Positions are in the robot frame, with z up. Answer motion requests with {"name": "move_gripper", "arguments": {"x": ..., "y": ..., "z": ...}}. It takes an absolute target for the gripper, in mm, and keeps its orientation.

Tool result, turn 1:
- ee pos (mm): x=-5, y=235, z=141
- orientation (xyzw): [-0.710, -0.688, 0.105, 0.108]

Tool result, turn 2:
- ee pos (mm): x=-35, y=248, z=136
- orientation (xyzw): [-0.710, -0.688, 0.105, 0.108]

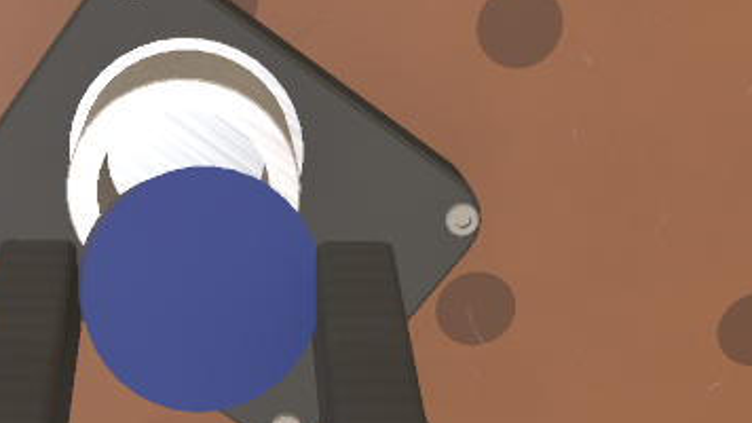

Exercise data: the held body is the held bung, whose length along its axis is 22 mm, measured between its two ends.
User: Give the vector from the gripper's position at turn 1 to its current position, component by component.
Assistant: x=-30, y=13, z=-5

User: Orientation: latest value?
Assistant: [-0.710, -0.688, 0.105, 0.108]
